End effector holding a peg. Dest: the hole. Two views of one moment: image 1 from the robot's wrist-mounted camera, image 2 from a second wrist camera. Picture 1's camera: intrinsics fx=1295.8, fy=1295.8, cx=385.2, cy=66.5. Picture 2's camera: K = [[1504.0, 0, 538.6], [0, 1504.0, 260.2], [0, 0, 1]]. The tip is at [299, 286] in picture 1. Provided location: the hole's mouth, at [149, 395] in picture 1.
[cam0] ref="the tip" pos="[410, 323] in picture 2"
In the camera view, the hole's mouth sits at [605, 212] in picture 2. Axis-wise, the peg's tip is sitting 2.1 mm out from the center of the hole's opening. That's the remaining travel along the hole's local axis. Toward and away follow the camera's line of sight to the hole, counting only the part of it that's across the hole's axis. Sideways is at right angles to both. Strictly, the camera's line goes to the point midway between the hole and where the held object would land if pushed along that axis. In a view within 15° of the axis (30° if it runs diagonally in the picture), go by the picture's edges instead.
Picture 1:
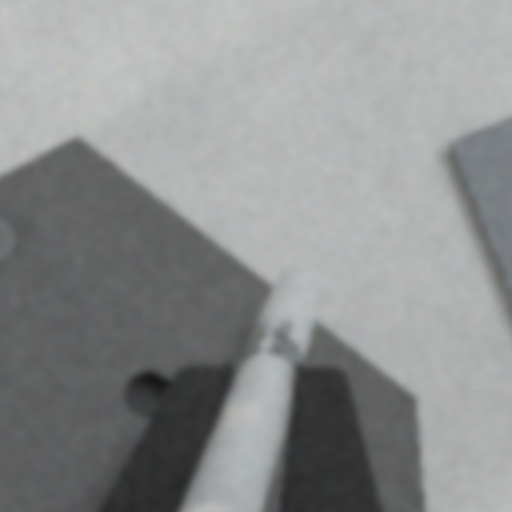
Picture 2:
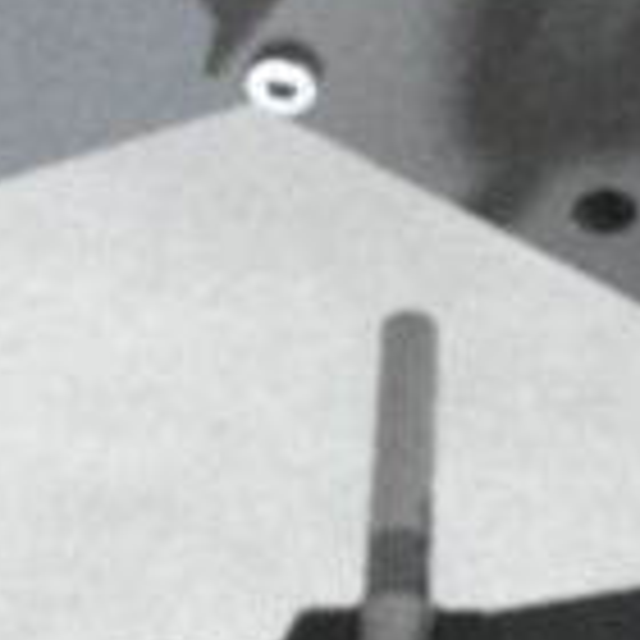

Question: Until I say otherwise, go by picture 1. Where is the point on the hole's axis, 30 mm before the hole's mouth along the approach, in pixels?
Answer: [101, 480]

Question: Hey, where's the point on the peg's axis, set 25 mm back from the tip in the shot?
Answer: [277, 349]

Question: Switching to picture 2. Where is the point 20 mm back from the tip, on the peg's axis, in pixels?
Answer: [403, 475]

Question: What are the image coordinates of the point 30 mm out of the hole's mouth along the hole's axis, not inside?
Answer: [611, 463]

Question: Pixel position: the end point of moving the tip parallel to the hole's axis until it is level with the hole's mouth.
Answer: [411, 308]

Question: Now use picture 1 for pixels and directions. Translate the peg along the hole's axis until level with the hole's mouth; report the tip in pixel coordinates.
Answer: [300, 282]

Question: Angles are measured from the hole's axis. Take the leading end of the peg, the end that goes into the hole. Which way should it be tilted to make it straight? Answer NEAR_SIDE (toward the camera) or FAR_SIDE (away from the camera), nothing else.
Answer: FAR_SIDE

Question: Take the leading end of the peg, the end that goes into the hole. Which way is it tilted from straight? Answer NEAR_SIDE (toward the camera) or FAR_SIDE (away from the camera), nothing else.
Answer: NEAR_SIDE

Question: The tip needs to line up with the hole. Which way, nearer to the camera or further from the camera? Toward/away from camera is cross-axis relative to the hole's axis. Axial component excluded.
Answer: further

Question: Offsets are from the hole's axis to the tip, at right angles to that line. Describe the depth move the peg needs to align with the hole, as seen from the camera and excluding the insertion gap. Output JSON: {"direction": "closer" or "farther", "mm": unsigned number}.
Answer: {"direction": "farther", "mm": 22.5}

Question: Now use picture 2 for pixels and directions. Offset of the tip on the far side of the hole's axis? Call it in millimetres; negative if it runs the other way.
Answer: 16.4
